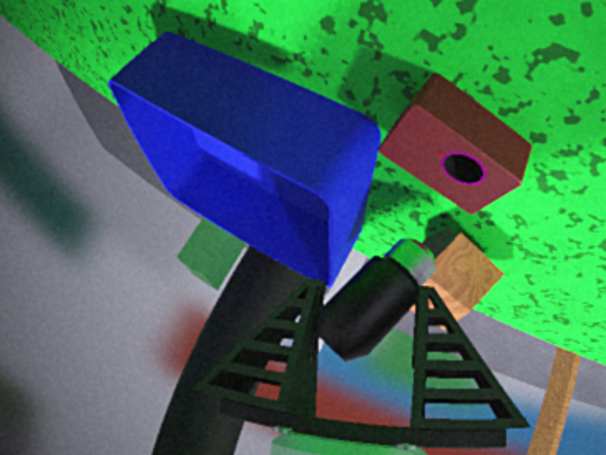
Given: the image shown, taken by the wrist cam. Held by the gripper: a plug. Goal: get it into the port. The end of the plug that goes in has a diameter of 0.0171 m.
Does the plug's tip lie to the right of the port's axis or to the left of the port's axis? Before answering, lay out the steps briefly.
Tip at (421,250), port at (463,169)
Gap along the axis ≈ 42.9 mm
Pushed straight in, it lands at (459,166)
Its miss has a component of 4.9 px to the left
Scale that way ≈ 2.37 px/mm
Offset = 4.9 / 2.37 = 2.1 mm
Answer: left
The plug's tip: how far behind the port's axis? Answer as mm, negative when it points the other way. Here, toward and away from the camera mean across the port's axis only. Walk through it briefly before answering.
Tip at (421,250), port at (463,169)
Gap along the axis ≈ 42.9 mm
Pushed straight in, it lands at (459,166)
Its miss has a component of 1.3 px toward the viewer
Scale that way ≈ 1.5 px/mm
Offset = 1.3 / 1.5 = 0.9 mm
Answer: -0.9
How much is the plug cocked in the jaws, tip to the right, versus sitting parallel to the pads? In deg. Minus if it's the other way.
37
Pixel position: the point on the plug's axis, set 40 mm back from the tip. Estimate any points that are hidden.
(343,332)
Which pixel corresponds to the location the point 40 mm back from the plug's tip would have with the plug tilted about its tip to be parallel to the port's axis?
(376,352)
